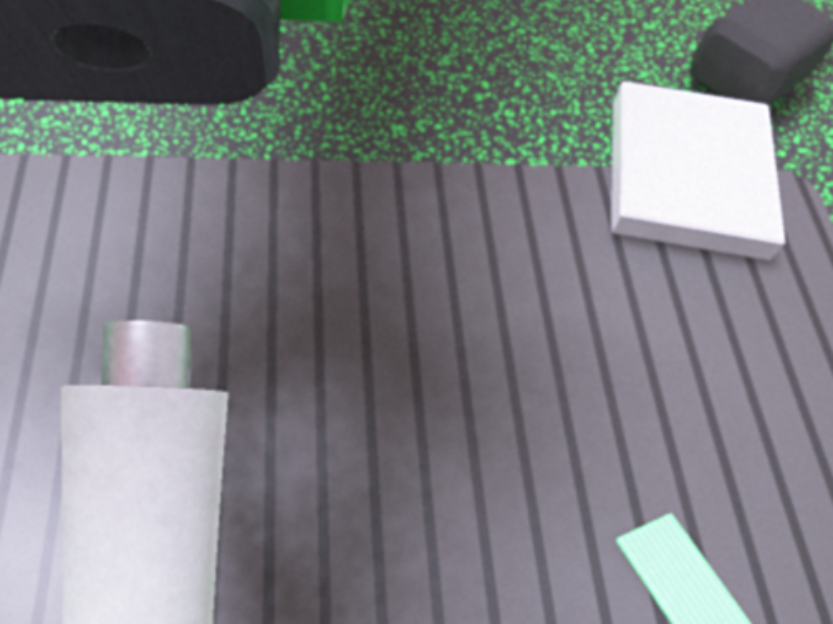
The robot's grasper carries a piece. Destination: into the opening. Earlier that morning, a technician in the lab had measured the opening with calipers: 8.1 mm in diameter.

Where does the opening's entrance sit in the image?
[101, 49]
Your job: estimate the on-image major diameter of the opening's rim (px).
97 px
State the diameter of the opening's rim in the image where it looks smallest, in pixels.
42 px
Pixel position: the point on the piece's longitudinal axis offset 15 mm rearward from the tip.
[142, 496]
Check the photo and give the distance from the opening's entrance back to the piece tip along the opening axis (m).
0.0238 m
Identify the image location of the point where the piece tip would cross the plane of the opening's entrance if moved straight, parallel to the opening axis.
[156, 56]
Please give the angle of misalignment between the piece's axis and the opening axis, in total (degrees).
0 deg
